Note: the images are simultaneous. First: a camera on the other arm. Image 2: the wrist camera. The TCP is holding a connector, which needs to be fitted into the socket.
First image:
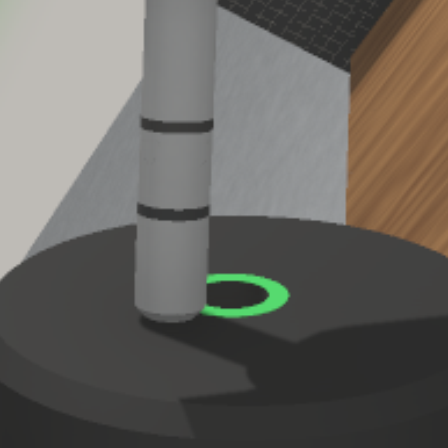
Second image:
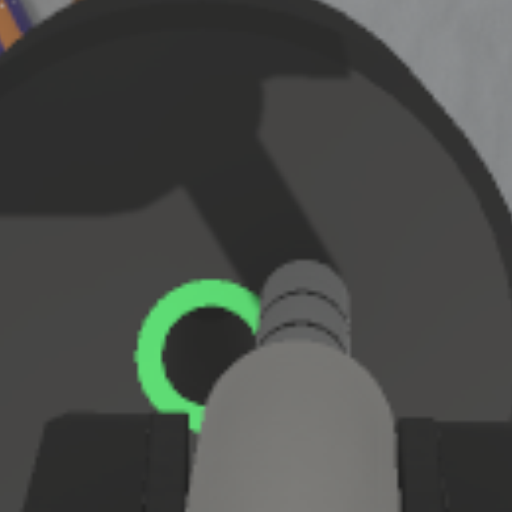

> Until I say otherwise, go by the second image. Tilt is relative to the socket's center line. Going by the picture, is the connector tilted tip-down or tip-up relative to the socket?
tip-up
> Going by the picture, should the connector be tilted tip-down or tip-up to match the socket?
tip-down
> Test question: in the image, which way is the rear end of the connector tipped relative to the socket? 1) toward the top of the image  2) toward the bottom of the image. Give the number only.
2
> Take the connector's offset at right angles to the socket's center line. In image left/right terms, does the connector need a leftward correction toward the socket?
Yes
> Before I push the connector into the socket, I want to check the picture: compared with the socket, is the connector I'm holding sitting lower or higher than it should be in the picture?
higher
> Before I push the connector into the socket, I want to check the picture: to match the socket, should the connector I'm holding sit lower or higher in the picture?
lower
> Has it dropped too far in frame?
No
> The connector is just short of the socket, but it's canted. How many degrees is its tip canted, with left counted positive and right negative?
-3°
